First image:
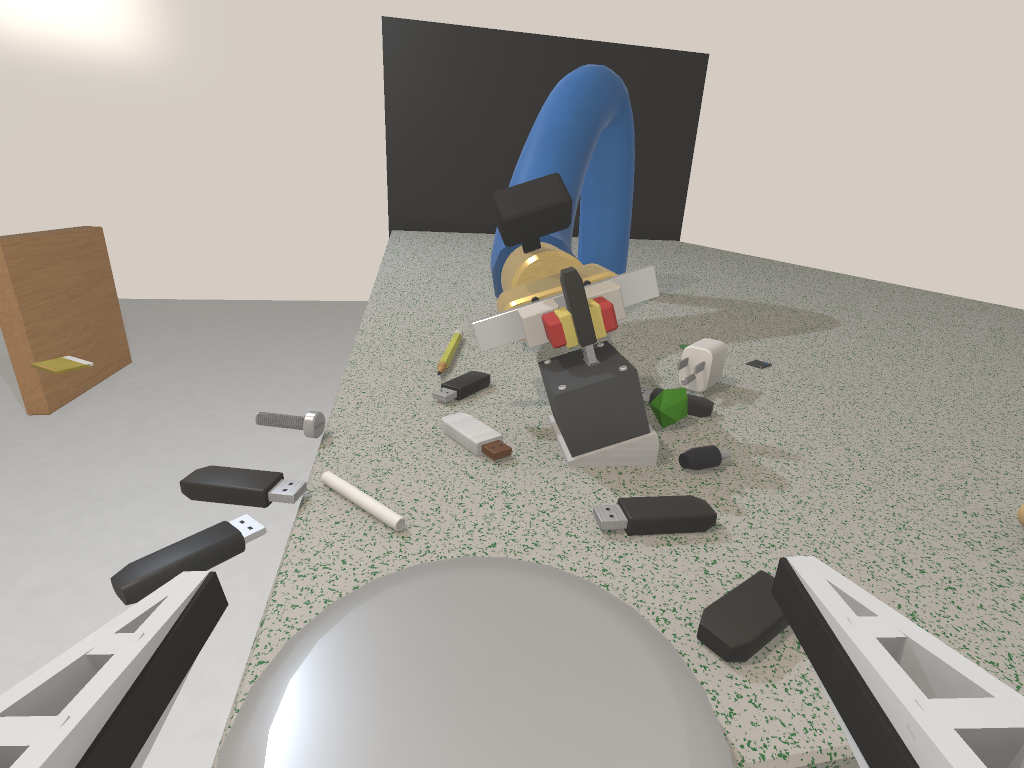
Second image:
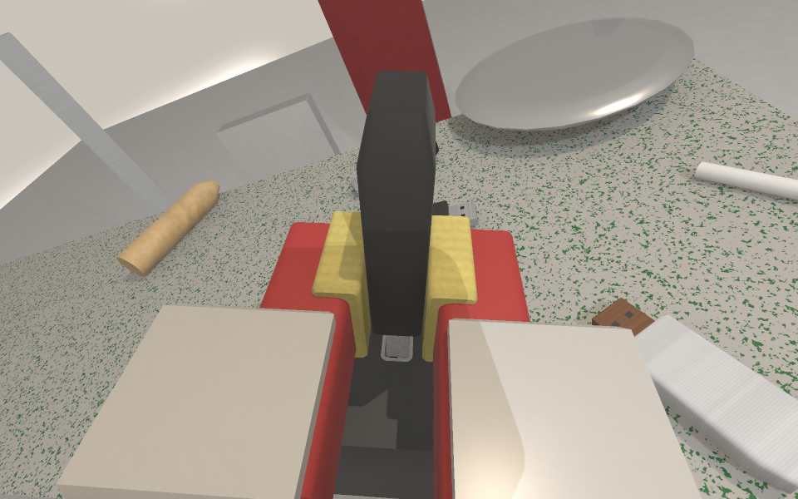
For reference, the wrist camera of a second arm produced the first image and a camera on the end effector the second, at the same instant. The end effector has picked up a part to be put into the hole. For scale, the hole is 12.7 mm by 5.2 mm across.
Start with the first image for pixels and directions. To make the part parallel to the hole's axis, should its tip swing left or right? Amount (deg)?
0 deg
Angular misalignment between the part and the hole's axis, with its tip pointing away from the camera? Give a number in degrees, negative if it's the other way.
0
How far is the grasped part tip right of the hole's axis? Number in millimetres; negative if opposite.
-0.2
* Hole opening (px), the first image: (591, 360)
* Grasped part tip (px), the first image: (590, 360)
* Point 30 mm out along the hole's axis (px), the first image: (578, 311)
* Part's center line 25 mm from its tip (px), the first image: (580, 319)
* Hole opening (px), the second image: (398, 331)
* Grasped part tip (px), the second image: (399, 332)
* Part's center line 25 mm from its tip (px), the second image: (399, 253)
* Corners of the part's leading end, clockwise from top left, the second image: (391, 309), (410, 310), (408, 357), (386, 356)
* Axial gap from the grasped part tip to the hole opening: 0.2 mm
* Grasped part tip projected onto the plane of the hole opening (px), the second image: (399, 332)
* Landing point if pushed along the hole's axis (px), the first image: (590, 360)
